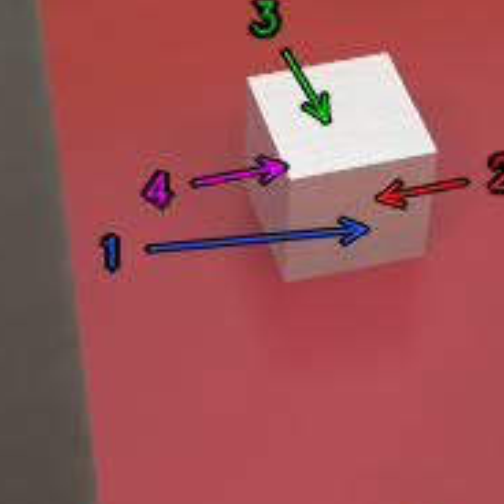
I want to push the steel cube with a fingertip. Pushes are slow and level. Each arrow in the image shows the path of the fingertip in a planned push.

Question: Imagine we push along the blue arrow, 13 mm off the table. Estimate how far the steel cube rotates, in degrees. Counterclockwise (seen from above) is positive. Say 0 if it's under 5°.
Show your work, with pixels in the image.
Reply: The push goes from (149, 248) to (364, 228).
In the image, it goes mostly right.
The center of mass is at (336, 167). Projected to the push's height, it's at (334, 194).
The push's line passes below the center of mass.
Pushing right, below the center of mass, turns it counterclockwise.
Answer: 49
